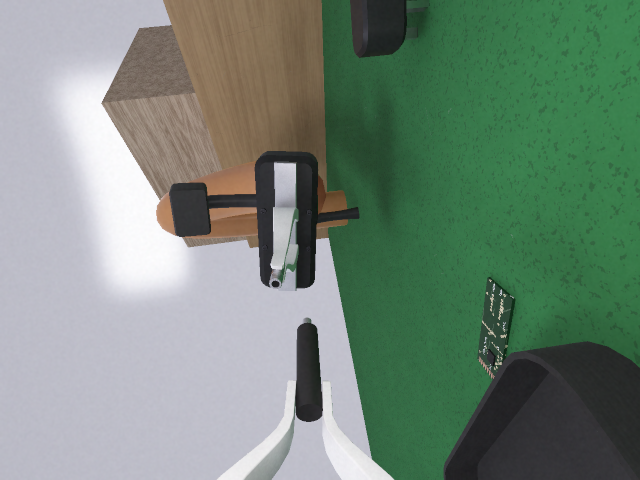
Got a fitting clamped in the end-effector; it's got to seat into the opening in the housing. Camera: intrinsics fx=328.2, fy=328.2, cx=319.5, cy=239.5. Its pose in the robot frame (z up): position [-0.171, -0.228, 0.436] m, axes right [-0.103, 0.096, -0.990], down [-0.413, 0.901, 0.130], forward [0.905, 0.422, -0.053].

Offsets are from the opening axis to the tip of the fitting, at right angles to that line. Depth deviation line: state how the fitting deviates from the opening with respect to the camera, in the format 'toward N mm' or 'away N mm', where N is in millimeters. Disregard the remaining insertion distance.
toward 13 mm
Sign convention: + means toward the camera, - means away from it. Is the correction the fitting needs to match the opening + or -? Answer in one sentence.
The correction is -.
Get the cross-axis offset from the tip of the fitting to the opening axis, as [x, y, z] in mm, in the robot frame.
[2.1, 7.7, 21.7]
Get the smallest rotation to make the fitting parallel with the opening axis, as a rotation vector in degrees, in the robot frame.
[0, 3, 2]
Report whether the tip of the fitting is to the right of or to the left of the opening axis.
Right
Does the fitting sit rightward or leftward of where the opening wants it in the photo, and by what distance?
Rightward, 19 mm
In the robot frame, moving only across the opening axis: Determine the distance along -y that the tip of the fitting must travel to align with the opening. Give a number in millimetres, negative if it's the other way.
-8
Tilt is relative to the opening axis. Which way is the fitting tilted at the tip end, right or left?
Left
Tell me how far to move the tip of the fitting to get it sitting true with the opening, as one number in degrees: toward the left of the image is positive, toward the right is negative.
-3°
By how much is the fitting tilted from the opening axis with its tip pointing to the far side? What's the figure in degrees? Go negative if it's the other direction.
-1
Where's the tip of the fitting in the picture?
x=306, y=321
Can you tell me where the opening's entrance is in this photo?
x=275, y=284
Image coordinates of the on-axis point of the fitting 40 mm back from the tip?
x=309, y=393
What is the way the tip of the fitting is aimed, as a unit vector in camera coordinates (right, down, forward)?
[-0.05, -0.44, 0.89]
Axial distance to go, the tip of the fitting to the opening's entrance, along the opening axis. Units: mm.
48 mm
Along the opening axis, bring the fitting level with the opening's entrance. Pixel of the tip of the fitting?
x=309, y=270
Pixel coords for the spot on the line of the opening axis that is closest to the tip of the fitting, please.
x=264, y=337
